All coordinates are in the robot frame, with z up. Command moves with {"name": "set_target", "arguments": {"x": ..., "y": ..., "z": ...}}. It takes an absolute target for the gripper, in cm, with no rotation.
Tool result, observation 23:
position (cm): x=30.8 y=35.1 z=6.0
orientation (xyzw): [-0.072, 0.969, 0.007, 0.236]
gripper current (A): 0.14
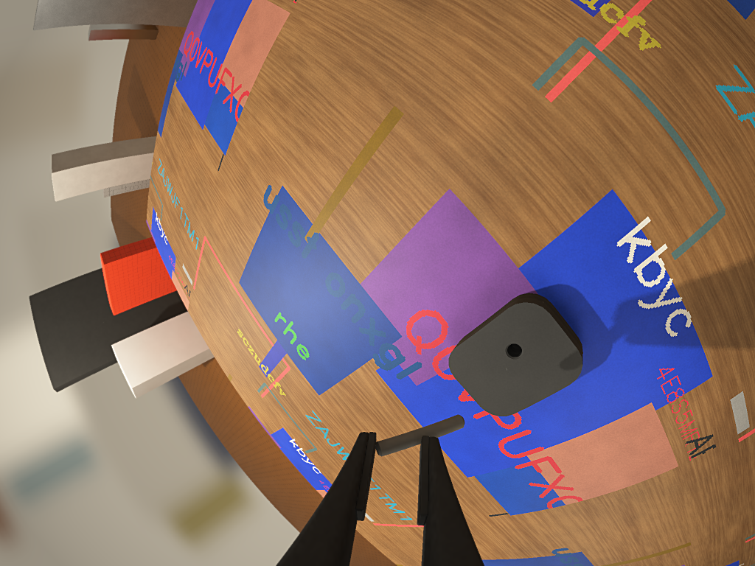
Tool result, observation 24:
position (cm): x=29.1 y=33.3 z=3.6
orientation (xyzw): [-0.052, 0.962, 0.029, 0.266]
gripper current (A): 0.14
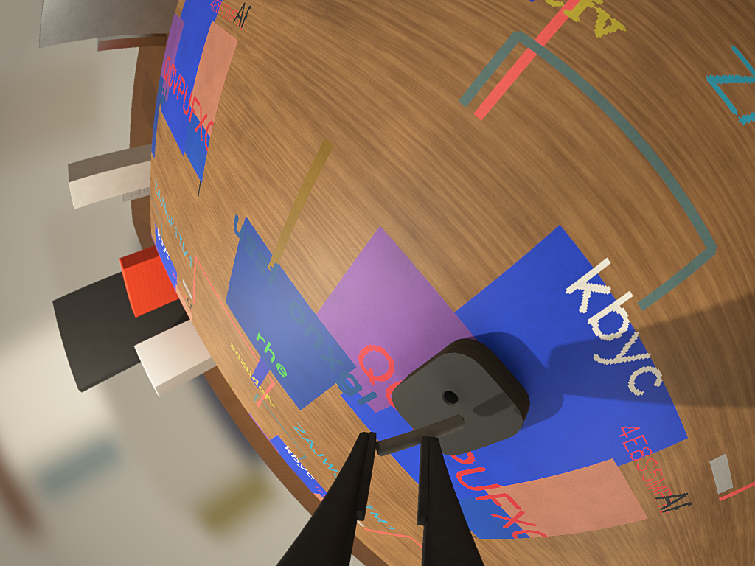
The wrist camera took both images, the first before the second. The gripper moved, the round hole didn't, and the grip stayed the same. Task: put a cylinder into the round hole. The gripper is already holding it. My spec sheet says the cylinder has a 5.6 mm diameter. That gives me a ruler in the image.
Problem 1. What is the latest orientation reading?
[-0.052, 0.962, 0.029, 0.266]
